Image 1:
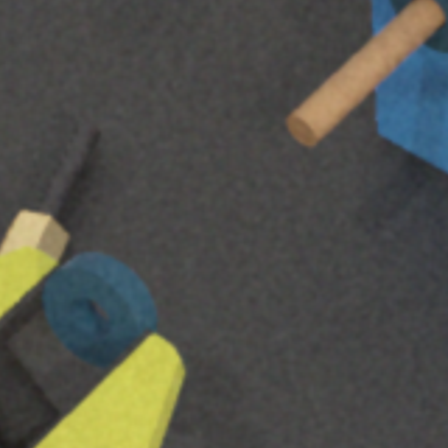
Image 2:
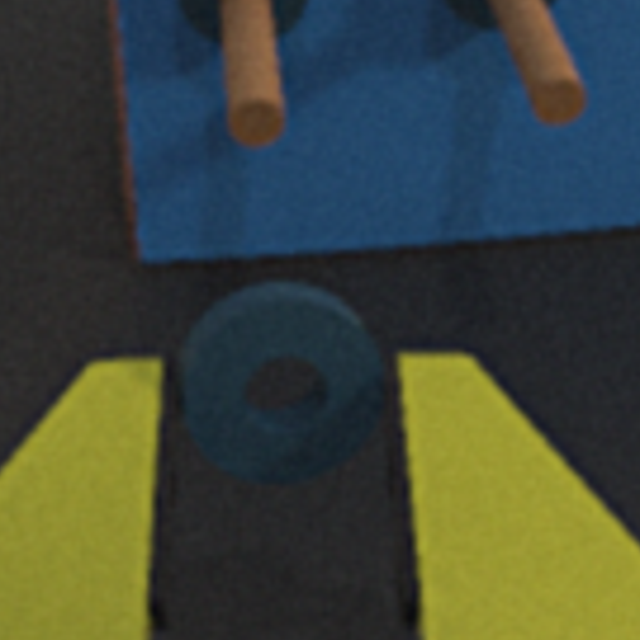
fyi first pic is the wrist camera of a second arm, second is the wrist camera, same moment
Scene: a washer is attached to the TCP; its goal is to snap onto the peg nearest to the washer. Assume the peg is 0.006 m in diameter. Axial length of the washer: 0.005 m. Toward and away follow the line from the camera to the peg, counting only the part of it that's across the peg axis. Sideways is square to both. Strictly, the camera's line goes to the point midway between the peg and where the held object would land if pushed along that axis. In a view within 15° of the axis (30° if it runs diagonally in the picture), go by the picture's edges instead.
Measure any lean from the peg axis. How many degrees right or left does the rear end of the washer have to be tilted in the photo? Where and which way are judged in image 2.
8° left.
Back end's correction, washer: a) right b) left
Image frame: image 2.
b
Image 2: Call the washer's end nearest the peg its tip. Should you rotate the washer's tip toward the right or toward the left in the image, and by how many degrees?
Toward the right, 8°
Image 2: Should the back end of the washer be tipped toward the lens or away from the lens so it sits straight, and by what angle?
Away from the lens, 17°
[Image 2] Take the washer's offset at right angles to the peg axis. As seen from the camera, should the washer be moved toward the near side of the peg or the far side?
far
